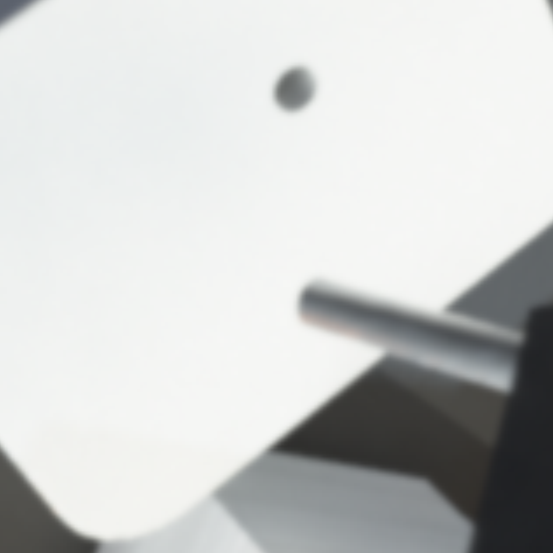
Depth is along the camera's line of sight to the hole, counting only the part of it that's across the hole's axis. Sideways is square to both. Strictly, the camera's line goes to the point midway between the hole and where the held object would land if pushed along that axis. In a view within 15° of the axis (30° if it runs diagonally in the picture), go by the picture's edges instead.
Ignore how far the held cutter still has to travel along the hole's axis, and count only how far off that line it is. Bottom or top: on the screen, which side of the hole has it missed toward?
bottom
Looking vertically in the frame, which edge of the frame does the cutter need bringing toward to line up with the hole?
The top edge
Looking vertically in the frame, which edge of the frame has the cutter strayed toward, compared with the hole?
The bottom edge
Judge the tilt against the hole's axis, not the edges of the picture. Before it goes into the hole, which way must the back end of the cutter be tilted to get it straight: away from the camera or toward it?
The back end must be tilted 7° toward the camera.
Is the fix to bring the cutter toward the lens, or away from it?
Away from the lens, 1.9 mm.
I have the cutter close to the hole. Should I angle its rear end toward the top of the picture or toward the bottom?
Bottom
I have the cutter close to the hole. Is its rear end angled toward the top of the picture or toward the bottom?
Top
